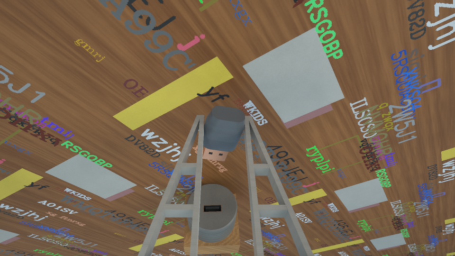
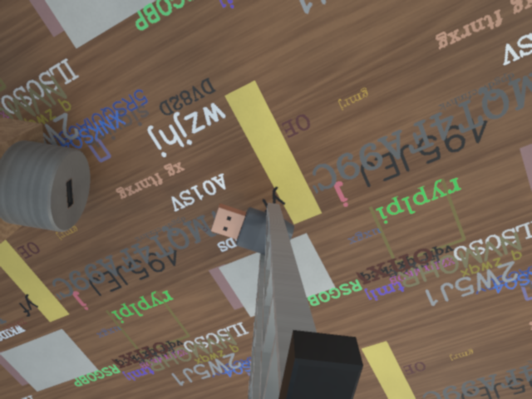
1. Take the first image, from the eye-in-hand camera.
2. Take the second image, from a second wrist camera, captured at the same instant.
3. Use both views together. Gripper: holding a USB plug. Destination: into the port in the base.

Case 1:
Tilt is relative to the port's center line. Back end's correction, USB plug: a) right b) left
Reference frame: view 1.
b
